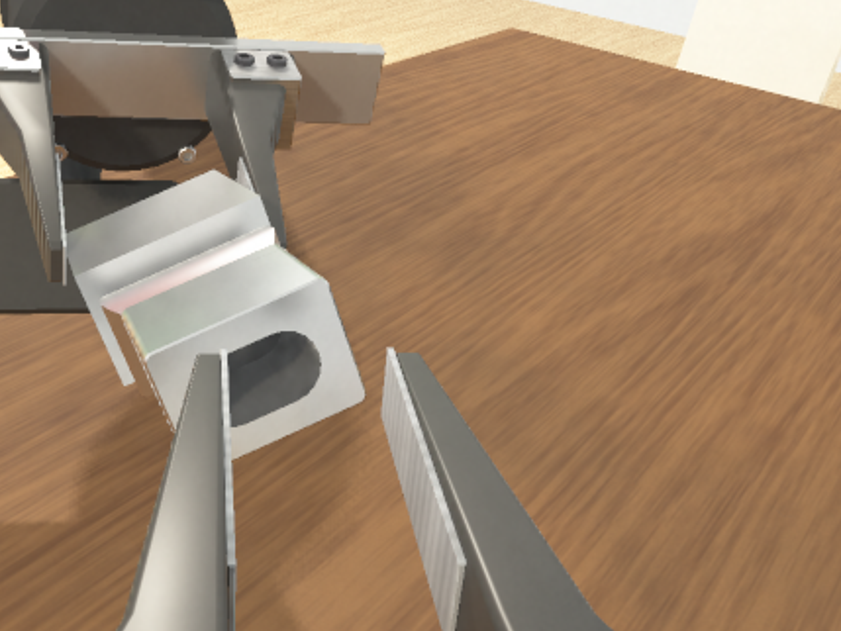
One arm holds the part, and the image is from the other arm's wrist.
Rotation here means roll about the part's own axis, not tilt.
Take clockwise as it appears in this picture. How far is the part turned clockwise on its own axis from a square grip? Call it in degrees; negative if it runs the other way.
-24
